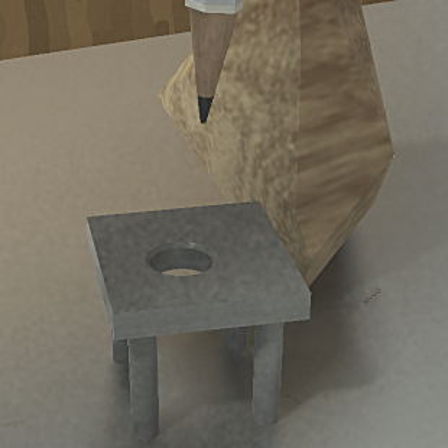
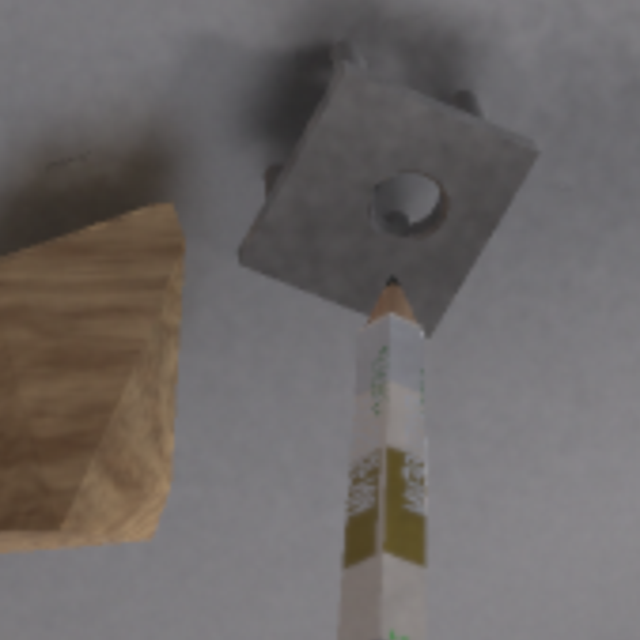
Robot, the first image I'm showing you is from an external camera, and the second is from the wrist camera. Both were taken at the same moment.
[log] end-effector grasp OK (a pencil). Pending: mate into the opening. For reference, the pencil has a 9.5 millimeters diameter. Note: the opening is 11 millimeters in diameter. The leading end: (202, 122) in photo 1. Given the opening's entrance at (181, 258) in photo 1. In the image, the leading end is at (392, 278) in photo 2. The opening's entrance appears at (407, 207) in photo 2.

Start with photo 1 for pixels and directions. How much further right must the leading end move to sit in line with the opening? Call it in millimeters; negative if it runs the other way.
-4
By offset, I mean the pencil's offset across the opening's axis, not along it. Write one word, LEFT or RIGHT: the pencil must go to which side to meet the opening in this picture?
LEFT
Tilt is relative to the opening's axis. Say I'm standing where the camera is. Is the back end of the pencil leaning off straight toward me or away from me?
Away
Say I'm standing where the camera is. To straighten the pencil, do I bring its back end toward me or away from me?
Toward
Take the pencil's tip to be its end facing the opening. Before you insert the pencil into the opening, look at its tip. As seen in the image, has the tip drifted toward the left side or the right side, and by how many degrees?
The left side, 5 degrees
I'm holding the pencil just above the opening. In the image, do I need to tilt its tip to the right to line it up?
Yes
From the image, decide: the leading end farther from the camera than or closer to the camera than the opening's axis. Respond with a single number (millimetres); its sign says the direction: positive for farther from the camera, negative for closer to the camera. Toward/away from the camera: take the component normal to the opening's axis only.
3
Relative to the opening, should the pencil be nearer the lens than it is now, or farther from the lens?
Nearer
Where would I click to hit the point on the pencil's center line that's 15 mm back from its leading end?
(211, 31)
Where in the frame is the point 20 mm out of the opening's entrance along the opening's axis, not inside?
(180, 151)
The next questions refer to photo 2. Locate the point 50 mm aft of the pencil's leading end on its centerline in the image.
(388, 474)
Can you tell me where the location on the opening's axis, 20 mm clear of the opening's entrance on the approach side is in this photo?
(423, 264)
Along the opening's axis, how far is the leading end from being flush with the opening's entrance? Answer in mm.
24 mm
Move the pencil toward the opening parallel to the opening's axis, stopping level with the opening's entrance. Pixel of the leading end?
(376, 208)
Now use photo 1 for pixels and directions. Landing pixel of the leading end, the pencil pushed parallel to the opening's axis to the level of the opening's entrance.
(202, 250)
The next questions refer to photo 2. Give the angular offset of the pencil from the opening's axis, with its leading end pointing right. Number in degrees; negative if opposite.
6
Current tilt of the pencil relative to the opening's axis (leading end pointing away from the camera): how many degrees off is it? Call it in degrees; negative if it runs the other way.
2
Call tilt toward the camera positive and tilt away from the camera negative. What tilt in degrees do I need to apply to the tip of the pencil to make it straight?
+2°
